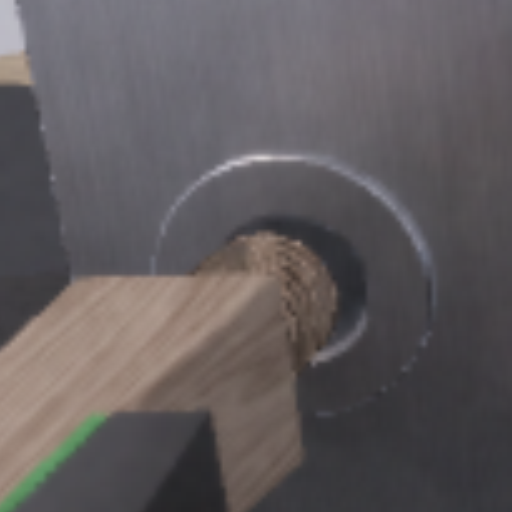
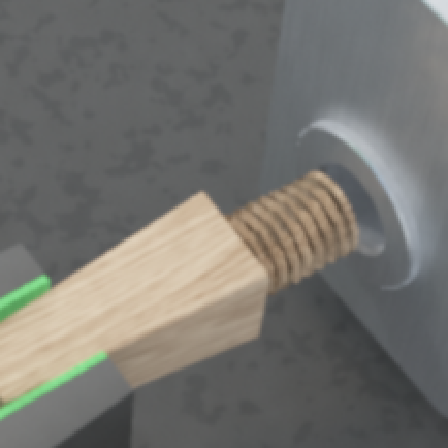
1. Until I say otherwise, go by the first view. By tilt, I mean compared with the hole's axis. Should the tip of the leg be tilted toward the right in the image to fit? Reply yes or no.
no
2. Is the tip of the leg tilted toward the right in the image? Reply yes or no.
yes
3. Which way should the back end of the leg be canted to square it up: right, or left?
It should be canted right.
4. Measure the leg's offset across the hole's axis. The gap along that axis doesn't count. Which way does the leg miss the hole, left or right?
left
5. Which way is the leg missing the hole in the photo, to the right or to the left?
It's missing it to the left.
